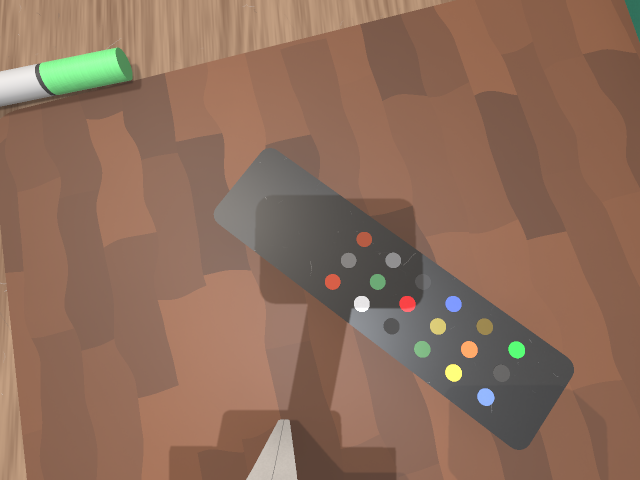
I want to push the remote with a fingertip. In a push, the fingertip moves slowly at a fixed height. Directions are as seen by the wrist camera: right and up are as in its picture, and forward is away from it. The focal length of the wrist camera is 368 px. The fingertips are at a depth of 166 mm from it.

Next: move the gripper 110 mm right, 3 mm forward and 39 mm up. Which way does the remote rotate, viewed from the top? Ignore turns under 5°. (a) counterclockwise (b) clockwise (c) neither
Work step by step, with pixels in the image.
The push goes from [284, 422] to [524, 334].
In the image, it goes mostly right.
The center of mass is at [382, 288].
The push's line passes below the center of mass.
Pushing right, below the center of mass, turns it counterclockwise.
Answer: a
